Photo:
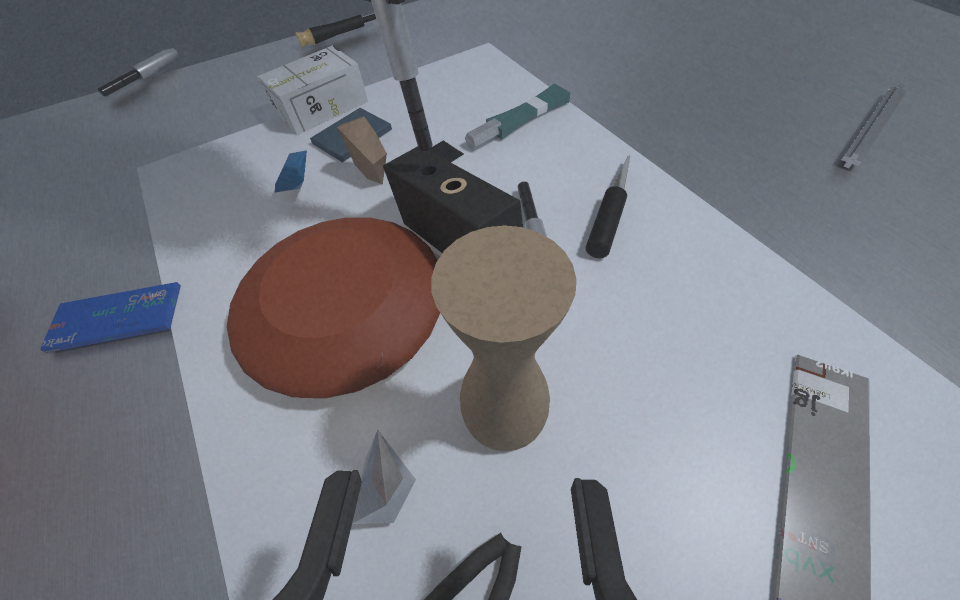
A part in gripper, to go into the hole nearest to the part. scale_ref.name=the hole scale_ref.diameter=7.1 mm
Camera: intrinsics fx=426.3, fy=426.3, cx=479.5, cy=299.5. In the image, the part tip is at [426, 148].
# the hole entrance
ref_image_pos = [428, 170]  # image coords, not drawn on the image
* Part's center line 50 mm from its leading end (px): [389, 13]
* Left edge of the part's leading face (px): [421, 149]
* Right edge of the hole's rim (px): [436, 168]
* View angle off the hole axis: 60 degrees
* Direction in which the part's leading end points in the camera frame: [0.15, 0.65, 0.75]
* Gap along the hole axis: 0.010 m
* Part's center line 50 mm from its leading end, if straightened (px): [389, 13]
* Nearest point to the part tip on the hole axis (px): [423, 150]
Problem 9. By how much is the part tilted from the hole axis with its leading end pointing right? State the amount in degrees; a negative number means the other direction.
0
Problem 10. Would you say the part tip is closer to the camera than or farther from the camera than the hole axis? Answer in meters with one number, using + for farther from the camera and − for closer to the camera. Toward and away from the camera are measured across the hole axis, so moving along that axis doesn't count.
0.001
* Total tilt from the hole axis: 0 degrees
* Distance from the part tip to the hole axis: 0.002 m
